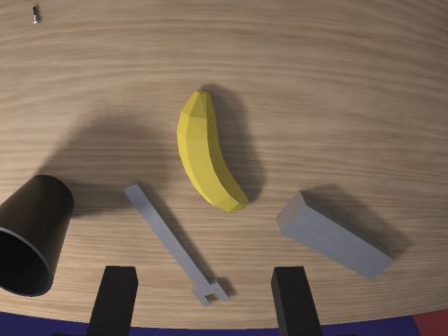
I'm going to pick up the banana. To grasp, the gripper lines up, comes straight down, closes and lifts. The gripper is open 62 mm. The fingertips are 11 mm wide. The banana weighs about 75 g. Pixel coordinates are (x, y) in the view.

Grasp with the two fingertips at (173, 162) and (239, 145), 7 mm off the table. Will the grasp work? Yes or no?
Yes
